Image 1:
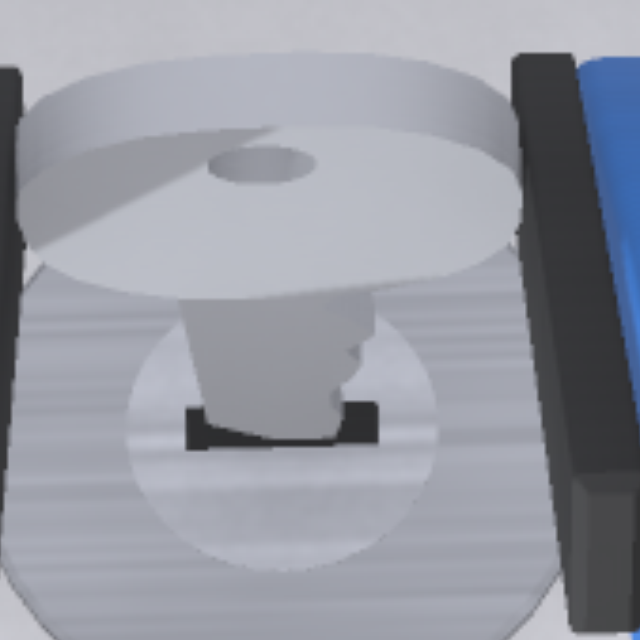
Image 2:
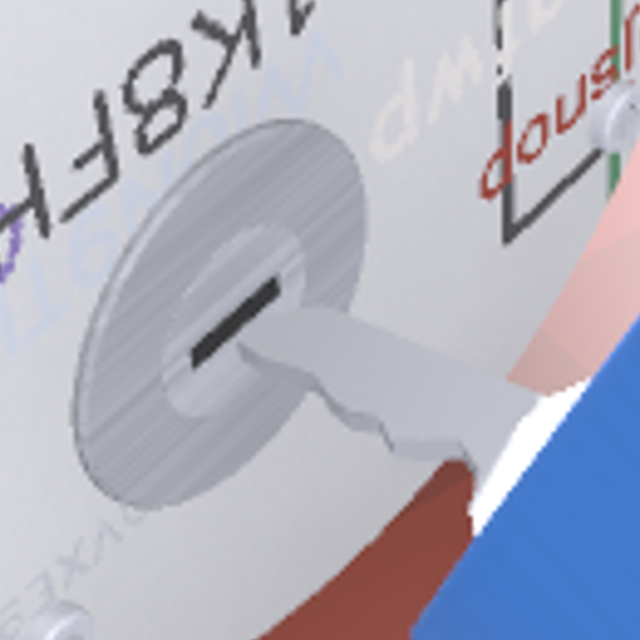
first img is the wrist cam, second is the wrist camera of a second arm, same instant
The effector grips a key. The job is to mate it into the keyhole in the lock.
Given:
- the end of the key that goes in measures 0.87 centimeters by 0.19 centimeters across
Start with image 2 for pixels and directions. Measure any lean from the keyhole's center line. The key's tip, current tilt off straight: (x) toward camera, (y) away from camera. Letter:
y
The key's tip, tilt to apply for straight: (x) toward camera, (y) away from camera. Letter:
x
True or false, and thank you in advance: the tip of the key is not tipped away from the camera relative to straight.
False
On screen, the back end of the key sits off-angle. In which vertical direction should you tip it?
Down
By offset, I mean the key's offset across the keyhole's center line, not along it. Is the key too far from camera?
No
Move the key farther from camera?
Yes
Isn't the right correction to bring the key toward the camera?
No
